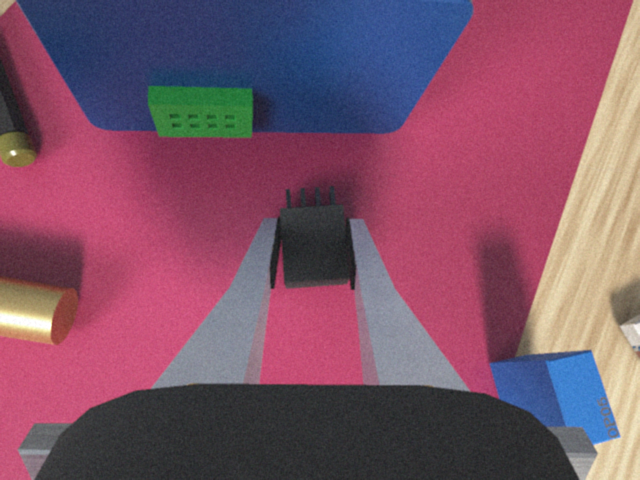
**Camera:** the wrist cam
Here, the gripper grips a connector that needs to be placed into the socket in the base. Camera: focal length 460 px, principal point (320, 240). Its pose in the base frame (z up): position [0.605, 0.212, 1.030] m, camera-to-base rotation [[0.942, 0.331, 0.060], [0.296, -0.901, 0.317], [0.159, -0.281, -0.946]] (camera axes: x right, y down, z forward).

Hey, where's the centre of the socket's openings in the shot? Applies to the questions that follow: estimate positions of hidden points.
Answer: (203, 122)
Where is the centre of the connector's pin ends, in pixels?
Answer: (309, 191)
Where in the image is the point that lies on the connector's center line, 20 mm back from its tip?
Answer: (314, 245)
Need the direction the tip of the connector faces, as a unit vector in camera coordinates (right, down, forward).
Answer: [-0.08, -0.96, 0.27]
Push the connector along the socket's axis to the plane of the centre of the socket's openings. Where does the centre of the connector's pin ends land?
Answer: (307, 163)
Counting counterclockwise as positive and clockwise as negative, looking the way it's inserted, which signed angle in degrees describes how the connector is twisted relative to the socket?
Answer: 8.0°
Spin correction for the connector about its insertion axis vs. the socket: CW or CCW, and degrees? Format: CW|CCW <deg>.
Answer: CW 8.0
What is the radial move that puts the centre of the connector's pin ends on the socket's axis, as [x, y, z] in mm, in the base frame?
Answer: [-31.6, -12.7, 27.3]
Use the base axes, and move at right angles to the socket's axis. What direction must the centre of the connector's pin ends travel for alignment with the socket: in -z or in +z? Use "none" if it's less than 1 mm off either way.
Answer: +z
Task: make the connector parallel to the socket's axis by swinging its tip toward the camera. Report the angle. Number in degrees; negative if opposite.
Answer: 0.0
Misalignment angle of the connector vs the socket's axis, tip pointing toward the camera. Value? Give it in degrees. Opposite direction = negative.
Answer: 0.0
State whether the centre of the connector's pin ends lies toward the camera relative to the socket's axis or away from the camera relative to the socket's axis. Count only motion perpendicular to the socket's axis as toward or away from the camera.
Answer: away
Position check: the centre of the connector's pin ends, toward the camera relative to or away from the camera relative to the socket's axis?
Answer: away
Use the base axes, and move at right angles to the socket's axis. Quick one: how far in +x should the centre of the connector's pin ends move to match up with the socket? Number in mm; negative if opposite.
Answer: -31.6
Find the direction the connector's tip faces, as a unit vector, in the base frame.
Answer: [-0.37, 0.93, 0.00]
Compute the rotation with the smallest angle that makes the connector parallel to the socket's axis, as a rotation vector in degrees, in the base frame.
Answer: [0, 0, 0]
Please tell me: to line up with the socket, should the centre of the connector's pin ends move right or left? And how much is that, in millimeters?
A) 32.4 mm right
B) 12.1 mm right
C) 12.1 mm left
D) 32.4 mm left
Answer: D
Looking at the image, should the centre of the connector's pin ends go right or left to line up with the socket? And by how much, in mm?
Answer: 32.4 mm left
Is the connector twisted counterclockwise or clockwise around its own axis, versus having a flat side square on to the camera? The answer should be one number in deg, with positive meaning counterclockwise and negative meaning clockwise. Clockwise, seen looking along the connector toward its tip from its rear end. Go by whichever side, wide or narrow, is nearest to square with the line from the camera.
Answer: -1.6
